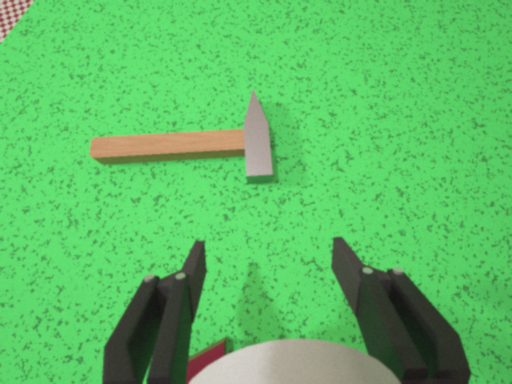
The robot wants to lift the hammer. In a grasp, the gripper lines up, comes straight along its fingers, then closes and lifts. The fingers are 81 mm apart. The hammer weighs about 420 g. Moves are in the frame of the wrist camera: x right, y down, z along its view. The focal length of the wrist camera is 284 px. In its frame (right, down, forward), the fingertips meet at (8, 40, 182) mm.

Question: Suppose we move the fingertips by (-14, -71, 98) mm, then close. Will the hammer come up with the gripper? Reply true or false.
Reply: true

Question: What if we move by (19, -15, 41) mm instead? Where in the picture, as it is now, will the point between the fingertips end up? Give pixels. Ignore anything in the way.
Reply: (291, 223)

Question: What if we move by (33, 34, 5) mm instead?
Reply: (319, 304)

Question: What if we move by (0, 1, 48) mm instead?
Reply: (266, 243)

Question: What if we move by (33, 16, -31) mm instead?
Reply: (333, 298)
